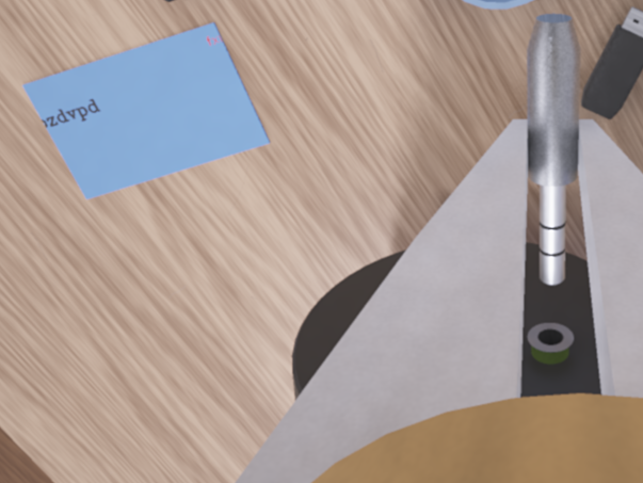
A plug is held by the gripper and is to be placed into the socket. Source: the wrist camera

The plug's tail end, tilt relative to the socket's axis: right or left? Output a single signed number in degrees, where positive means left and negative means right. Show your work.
Tip at [552, 279]
50 mm back along its center line: [553, 96]
If it were straight, that would be at [558, 92]
The difference has a component of 4.6 px left
At about 4.33 px/mm, that's 4.6 / 4.33 = 1.1 mm
Its tail end leans asin(1.1 / 50) = 1° that way, so its tip points right
=> +1
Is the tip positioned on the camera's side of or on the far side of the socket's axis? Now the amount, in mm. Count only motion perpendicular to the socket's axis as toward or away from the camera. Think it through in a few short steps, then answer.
Tip at [552, 279], socket at [550, 337]
Gap along the axis ≈ 20.5 mm
Pushed straight in, it lands at [549, 348]
Its miss has a component of 10.8 px towards the camera
Scale that way ≈ 2.41 px/mm
Offset = 10.8 / 2.41 = 4.5 mm
=> Camera's side, 4.5 mm
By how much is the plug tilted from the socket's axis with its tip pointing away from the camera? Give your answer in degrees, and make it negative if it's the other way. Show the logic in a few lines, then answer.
Tip at [552, 279]
50 mm back along its center line: [553, 96]
If it were straight, that would be at [558, 92]
The difference has a component of 3.7 px towards the camera
At about 1.34 px/mm, that's 3.7 / 1.34 = 2.8 mm
Its tail end leans asin(2.8 / 50) = 3° that way, so its tip points away from the camera
=> +3
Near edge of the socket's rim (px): [550, 345]
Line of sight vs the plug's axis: 54 deg
